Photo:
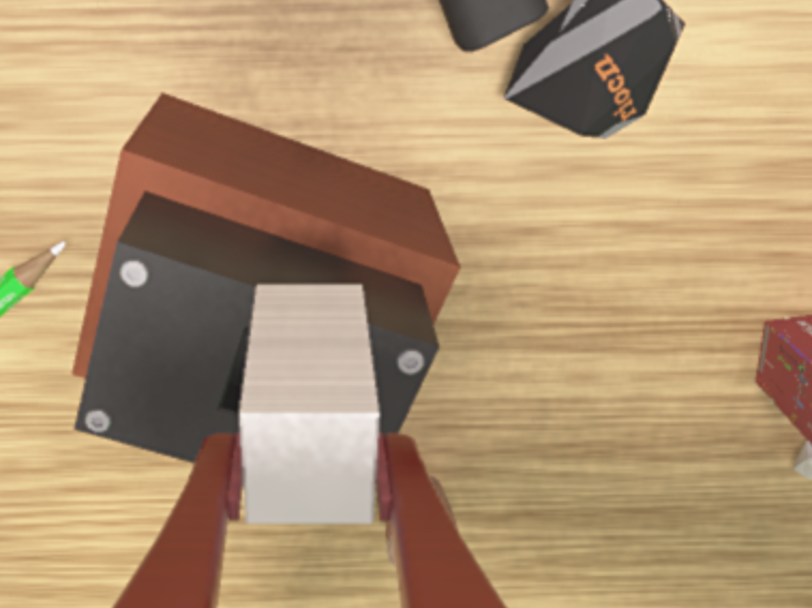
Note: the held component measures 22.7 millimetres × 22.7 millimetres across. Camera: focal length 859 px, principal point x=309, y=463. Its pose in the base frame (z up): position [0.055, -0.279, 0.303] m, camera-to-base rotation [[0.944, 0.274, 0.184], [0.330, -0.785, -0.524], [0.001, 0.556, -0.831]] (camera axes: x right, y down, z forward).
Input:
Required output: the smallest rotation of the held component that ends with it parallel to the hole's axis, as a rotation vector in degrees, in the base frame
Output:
[0, 0, 0]

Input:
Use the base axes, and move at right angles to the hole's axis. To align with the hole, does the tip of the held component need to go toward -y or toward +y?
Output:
-y

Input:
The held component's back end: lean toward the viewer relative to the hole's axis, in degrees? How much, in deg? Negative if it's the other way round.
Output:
0

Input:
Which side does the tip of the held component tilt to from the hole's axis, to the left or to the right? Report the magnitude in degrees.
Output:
0°

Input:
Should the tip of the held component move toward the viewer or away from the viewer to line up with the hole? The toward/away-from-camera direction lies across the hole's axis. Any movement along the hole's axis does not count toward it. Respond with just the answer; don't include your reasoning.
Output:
Away

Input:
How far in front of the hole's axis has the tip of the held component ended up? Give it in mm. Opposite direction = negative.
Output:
20.2

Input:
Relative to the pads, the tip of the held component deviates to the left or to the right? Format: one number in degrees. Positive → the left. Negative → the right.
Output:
0

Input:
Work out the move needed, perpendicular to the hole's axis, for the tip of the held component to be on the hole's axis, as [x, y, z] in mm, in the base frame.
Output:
[-0.9, -21.4, 0.0]

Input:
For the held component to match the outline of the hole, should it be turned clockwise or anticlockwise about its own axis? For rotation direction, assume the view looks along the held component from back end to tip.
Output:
Clockwise

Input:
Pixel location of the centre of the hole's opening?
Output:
x=277, y=384

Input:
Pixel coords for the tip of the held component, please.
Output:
x=309, y=331

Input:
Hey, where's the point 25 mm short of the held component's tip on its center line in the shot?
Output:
x=309, y=385

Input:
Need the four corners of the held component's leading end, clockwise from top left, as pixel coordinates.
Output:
x=259, y=286, x=358, y=286, x=355, y=374, x=262, y=374

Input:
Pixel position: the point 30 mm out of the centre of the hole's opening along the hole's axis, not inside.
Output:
x=273, y=449

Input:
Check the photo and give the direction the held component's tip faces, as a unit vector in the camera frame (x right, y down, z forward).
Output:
[0.00, -0.56, 0.83]

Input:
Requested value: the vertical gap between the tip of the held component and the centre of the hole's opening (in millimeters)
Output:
12.1 mm

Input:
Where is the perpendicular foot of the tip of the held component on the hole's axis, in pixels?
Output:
x=276, y=408

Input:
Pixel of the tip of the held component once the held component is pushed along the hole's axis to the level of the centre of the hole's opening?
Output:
x=309, y=309

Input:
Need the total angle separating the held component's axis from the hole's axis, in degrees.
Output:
0°

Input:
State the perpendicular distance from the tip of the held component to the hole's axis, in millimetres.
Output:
21.4 mm
